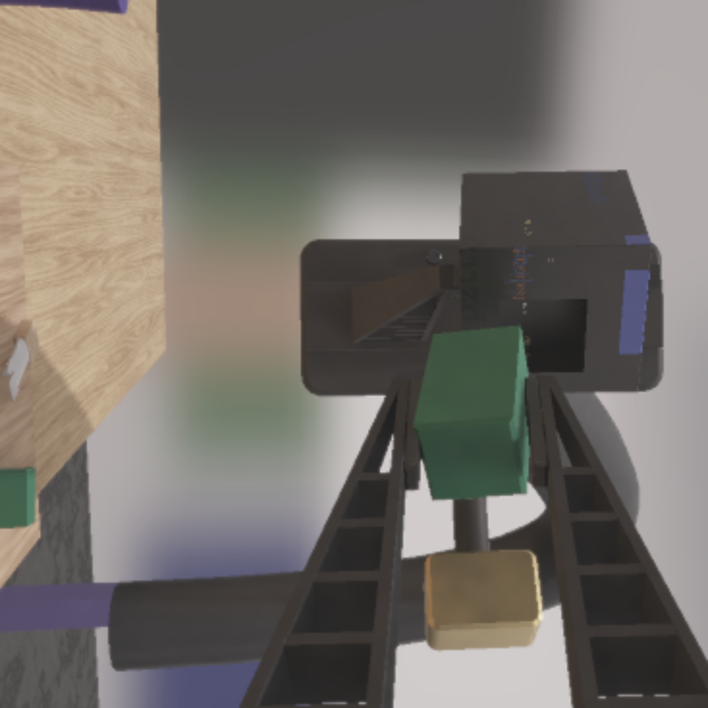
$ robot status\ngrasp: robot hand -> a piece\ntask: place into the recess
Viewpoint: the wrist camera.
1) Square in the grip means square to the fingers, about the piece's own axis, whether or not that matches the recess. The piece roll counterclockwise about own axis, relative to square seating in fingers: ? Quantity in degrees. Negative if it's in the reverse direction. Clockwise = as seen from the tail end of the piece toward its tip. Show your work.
Across its tip, its midline runs from (445, 368) to (522, 360)
Square in the fingers, that would run from (445, 363) to (522, 365)
So it's rolled about 8° counterclockwise
Answer: 8

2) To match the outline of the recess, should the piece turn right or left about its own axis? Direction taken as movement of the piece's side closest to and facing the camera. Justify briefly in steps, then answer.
Across its tip, its midline runs from (445, 368) to (522, 360)
Matched to the recess, that would run from (445, 363) to (522, 365)
So it's rolled about 8° left
Answer: right

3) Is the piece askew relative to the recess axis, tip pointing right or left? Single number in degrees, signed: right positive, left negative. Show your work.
Tip at (483, 364)
20 mm back along its center line: (475, 430)
If it were straight, that would be at (484, 431)
The difference has a component of 8.8 px left
At about 6.11 px/mm, that's 8.8 / 6.11 = 1.4 mm
Its tail end leans asin(1.4 / 20) = 4° that way, so its tip points right
Answer: 4

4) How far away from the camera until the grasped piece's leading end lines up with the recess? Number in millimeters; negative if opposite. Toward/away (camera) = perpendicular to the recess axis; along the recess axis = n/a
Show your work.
Tip at (483, 364), recess at (542, 337)
Gap along the axis ≈ 11.0 mm
Pushed straight in, it lands at (483, 332)
Its miss has a component of 7.6 px closer to the camera
Scale that way ≈ 4.47 px/mm
Offset = 7.6 / 4.47 = 1.7 mm
Answer: 1.7

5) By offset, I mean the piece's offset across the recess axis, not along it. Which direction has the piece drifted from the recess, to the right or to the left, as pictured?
It has drifted to the left.

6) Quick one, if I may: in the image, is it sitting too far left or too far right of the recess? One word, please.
left

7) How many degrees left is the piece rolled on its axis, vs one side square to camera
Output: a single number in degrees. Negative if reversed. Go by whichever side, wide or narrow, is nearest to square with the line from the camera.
15
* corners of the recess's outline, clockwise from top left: (499, 300), (587, 299), (583, 372), (500, 373)
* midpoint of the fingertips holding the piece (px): (473, 389)
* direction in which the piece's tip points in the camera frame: [0.08, -0.56, 0.83]
